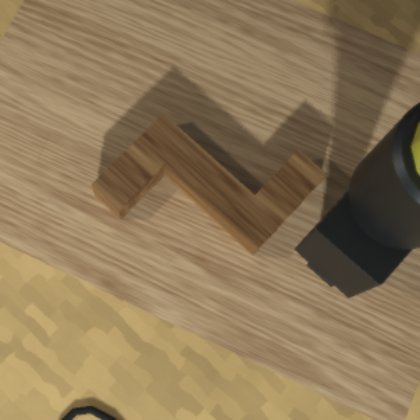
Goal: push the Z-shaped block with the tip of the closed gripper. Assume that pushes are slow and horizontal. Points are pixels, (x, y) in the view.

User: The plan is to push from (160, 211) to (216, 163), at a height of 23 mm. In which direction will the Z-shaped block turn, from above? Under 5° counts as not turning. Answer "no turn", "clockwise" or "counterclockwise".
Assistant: clockwise
